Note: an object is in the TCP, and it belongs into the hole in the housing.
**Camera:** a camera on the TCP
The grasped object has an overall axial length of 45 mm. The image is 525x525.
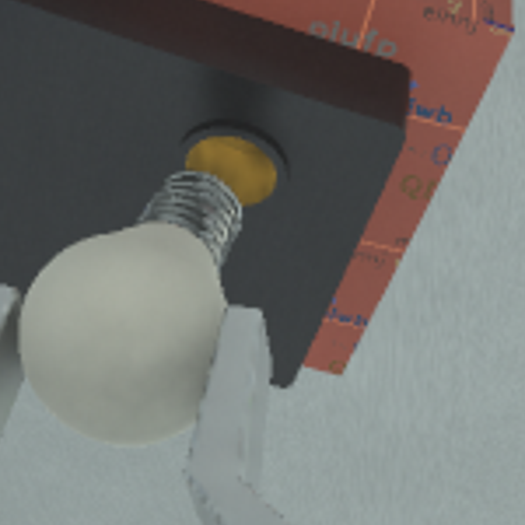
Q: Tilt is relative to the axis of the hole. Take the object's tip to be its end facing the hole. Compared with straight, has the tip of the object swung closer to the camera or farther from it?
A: farther
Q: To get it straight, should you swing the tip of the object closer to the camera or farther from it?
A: closer
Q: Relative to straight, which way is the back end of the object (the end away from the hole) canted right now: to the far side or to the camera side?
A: Camera side
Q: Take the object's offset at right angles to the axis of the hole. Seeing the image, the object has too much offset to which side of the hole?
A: The left
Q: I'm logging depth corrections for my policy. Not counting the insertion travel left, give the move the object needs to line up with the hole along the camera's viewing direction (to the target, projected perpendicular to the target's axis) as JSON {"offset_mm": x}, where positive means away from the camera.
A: {"offset_mm": 3}
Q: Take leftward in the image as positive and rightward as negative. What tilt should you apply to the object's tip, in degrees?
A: 8°
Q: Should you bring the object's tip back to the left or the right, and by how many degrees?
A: The left, 8°
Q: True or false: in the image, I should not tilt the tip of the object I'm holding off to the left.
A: False
